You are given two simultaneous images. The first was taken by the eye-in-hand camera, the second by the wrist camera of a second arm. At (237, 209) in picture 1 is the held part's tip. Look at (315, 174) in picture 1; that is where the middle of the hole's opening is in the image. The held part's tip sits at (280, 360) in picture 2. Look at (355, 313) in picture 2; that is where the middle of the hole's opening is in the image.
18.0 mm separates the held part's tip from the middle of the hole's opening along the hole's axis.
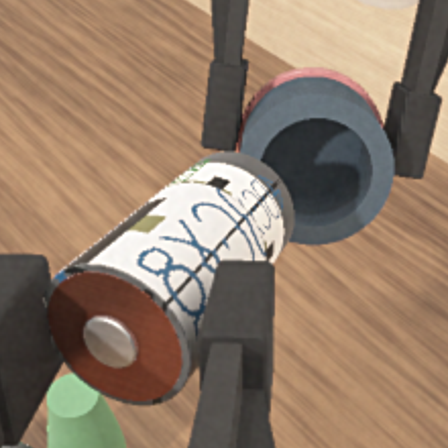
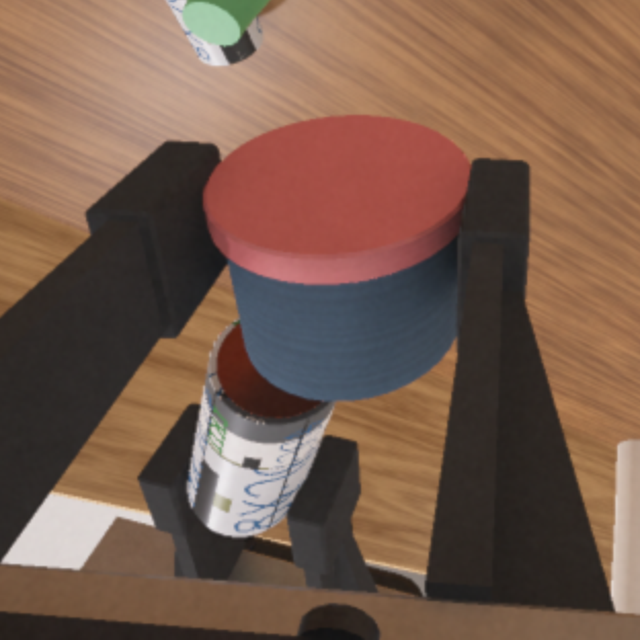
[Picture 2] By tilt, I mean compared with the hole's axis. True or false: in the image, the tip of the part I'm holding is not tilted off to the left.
True
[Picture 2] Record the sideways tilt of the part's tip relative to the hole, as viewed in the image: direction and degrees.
Right, 14.8°
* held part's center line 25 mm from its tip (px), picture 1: (185, 263)
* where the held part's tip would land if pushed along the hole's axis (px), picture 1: (241, 181)
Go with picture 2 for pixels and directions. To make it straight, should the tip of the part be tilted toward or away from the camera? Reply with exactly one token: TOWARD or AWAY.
AWAY
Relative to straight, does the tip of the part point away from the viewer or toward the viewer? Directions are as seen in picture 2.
toward
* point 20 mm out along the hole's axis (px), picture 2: (363, 392)
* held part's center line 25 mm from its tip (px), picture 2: (262, 425)
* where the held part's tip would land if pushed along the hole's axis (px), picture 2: (268, 290)
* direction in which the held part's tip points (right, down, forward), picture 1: [0.36, -0.47, 0.81]
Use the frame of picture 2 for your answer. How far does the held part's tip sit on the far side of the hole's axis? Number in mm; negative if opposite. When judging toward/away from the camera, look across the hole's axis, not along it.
10.5
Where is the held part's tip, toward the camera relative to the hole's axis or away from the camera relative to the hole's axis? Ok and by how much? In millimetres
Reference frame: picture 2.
away, 10.5 mm
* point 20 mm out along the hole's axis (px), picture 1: (320, 204)
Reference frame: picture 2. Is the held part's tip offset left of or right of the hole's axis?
left
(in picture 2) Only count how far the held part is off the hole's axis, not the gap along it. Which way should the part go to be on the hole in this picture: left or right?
right
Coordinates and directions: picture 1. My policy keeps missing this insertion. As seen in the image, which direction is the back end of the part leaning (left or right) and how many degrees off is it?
Left, 19.4 degrees
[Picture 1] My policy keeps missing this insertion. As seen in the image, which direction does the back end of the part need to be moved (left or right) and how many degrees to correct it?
Right, 19.4 degrees
